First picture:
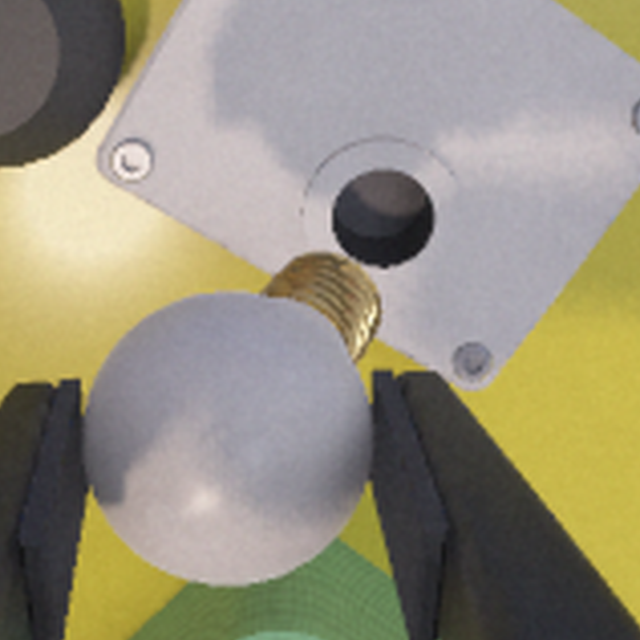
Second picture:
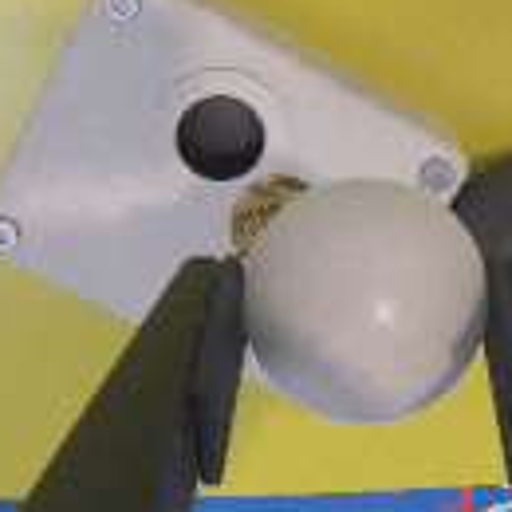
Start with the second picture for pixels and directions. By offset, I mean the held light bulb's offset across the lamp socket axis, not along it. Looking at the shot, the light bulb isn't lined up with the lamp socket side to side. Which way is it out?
Right

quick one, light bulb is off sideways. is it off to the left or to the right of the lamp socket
to the right

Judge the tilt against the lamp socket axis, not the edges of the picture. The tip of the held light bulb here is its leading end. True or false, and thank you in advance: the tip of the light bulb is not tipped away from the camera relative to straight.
False

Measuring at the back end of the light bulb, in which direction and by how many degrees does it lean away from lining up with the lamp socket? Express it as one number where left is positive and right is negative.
-19°

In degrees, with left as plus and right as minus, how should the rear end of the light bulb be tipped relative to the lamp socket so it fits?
+19°
